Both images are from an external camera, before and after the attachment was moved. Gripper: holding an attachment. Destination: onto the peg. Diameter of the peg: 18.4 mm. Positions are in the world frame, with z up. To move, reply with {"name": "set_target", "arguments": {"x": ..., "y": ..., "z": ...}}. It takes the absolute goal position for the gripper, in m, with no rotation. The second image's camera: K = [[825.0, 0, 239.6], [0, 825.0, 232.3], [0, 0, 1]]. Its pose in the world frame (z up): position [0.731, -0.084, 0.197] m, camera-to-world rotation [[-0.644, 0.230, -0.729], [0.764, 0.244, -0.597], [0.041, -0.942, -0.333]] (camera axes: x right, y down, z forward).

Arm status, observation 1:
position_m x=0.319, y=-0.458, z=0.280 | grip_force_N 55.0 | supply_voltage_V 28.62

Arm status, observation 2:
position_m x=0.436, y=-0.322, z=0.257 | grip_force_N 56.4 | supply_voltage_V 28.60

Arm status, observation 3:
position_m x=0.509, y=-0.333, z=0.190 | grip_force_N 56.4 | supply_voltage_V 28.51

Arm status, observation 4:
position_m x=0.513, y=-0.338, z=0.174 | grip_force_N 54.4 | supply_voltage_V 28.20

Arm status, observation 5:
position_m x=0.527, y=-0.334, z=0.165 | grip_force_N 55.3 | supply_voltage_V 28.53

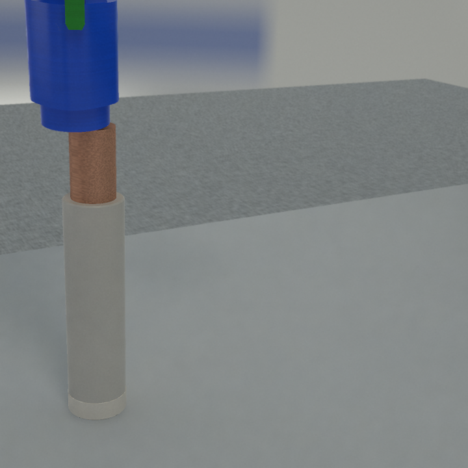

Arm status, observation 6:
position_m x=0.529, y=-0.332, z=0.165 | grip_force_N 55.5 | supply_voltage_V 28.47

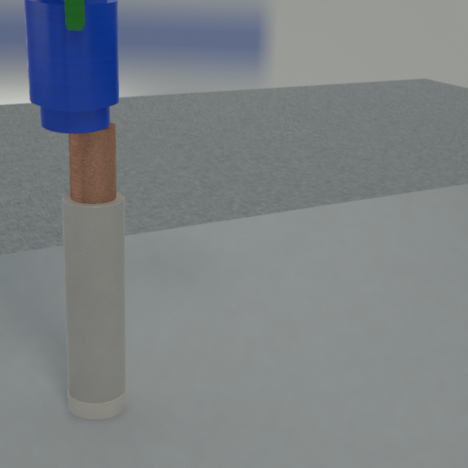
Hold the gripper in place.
{"name": "set_target", "arguments": {"x": 0.529, "y": -0.332, "z": 0.165}}
